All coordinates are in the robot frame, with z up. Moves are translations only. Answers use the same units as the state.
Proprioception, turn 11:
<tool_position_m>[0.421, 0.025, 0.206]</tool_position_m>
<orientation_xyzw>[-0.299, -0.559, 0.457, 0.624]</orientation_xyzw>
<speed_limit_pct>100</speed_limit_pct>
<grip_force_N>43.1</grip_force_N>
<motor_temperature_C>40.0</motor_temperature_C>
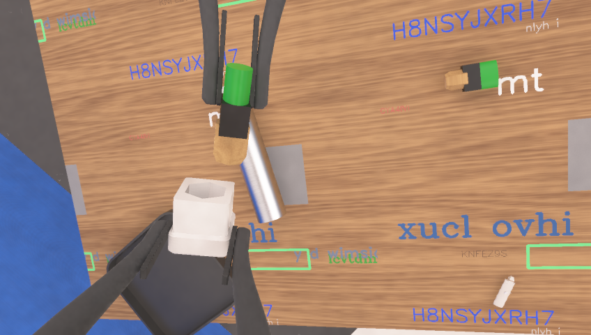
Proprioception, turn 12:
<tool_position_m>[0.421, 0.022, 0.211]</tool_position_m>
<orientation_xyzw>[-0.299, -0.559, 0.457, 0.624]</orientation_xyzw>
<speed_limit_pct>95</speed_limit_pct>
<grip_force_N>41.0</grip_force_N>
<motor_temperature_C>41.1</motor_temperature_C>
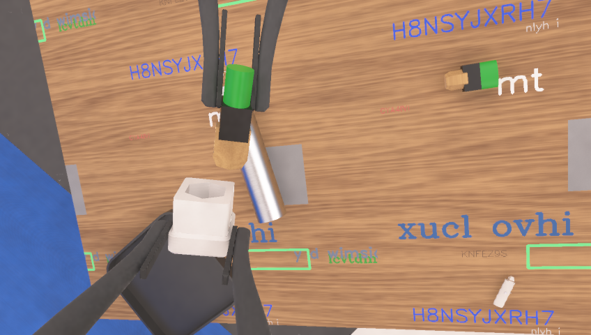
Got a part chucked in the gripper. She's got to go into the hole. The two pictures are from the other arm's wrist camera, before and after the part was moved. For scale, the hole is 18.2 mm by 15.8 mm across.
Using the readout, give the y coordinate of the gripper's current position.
0.022
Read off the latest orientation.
[-0.299, -0.559, 0.457, 0.624]
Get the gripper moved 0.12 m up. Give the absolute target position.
[0.421, 0.022, 0.331]
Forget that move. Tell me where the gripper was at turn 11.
[0.421, 0.025, 0.206]
